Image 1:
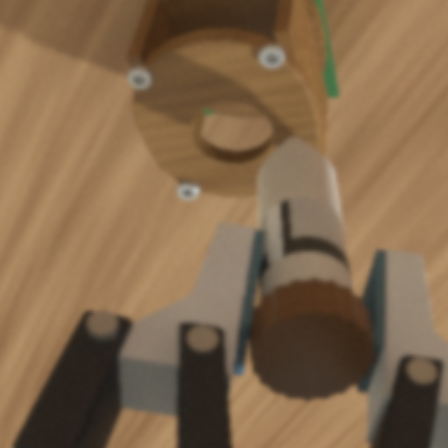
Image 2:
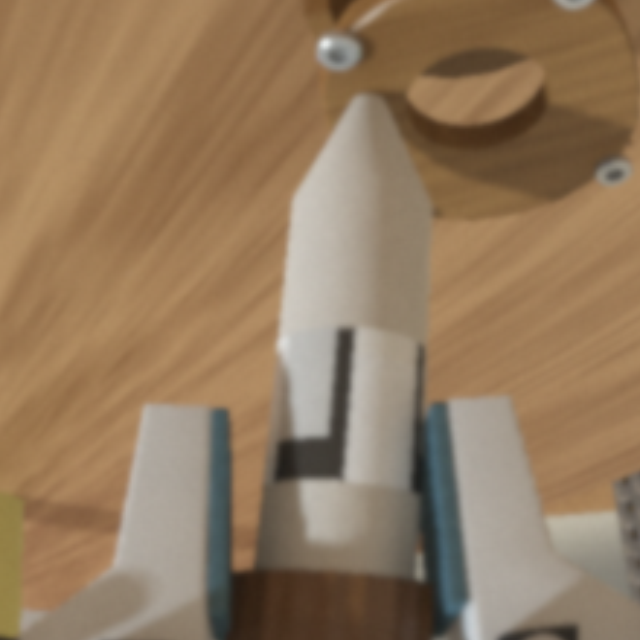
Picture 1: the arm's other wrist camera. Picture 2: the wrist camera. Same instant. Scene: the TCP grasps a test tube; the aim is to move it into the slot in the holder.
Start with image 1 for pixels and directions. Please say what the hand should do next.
Swing the test tube's rear end 5° left and 12° farther from the camera, pivoting on its tip. Shift the test tube 13 mm left. Then push it straight in.
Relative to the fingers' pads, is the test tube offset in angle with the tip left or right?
left
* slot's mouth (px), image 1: x=231, y=133
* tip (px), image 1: x=293, y=144
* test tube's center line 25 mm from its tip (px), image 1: x=299, y=212
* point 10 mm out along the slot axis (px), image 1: x=226, y=165
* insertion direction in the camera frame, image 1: [-0.02, -0.80, 0.60]
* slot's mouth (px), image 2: x=478, y=101
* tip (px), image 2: x=368, y=102
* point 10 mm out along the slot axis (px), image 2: x=488, y=162
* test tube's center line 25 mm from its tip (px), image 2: x=356, y=296
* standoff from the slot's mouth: 1 mm
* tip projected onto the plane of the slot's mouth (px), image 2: x=368, y=99
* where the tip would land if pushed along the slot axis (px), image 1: x=293, y=142
